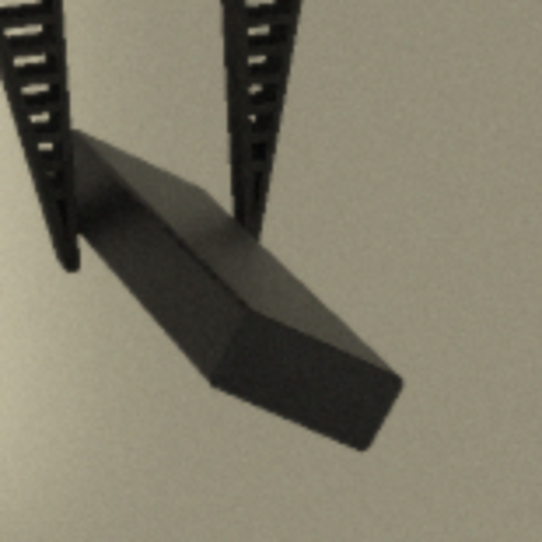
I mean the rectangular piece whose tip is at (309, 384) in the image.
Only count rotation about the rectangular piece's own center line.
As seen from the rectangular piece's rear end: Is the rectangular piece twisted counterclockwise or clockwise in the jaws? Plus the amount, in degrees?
32° counterclockwise

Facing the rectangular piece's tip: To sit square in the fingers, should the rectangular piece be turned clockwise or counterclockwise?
counterclockwise

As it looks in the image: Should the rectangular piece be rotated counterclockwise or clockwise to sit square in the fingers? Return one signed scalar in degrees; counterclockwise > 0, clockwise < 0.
32

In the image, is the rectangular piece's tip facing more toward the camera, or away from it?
toward

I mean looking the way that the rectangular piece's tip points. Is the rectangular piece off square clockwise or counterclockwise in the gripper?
counterclockwise
